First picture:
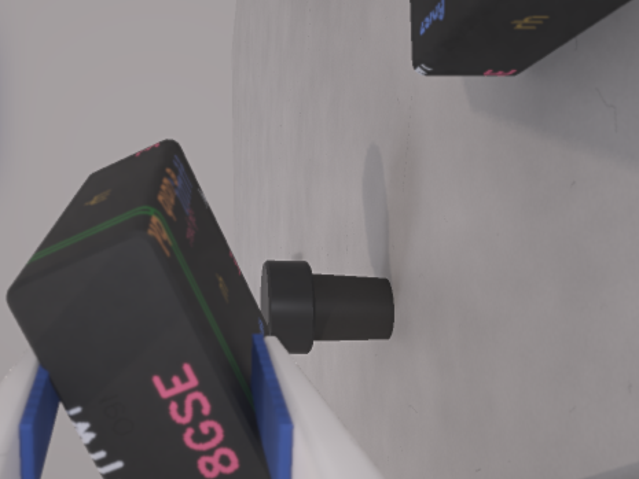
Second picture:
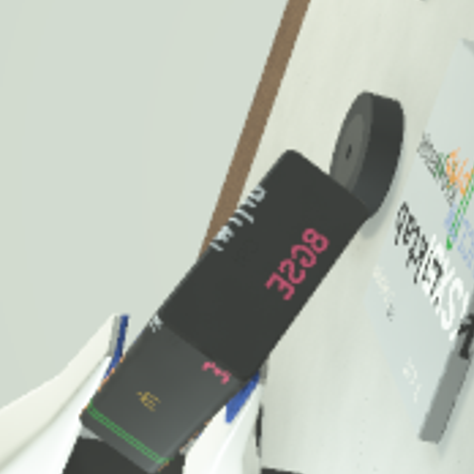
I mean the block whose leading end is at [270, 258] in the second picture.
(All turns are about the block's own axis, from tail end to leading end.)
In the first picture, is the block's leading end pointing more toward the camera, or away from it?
away

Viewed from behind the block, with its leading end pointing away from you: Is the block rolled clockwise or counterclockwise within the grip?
counterclockwise

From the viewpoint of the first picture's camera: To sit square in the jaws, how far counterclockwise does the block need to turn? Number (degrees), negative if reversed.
-26
